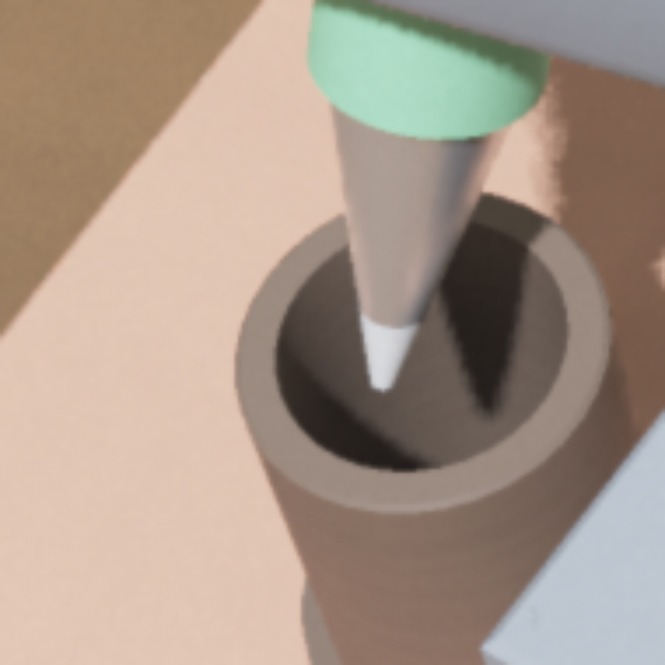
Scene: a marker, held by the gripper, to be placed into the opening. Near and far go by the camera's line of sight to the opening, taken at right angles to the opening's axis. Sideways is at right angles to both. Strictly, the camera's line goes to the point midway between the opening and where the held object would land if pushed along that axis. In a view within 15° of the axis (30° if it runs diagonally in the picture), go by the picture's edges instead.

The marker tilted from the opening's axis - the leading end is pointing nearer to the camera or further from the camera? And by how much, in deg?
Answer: 13° nearer

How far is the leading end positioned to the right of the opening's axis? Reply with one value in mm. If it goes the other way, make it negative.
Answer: -3.2

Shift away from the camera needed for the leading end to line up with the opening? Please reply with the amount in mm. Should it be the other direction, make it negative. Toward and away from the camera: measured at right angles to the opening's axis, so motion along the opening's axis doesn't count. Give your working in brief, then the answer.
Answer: Leading end at (382, 381), opening at (421, 342)
Gap along the axis ≈ 2.1 mm
Pushed straight in, it lands at (388, 398)
Its miss has a component of 42.4 px nearer to the camera
Scale that way ≈ 12.76 px/mm
Offset = 42.4 / 12.76 = 3.3 mm
=> 3.3

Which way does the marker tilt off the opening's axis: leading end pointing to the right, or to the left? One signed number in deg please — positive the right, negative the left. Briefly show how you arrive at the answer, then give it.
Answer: Leading end at (382, 381)
20 mm back along its center line: (416, 139)
If it were straight, that would be at (324, 211)
The difference has a component of 110.4 px to the right
At about 16.44 px/mm, that's 110.4 / 16.44 = 6.7 mm
Its back end leans asin(6.7 / 20) = 20° that way, so its leading end points to the left
=> -20
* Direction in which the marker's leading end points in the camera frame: [-0.19, 0.82, 0.54]
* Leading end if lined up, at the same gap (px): (416, 325)
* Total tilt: 23°
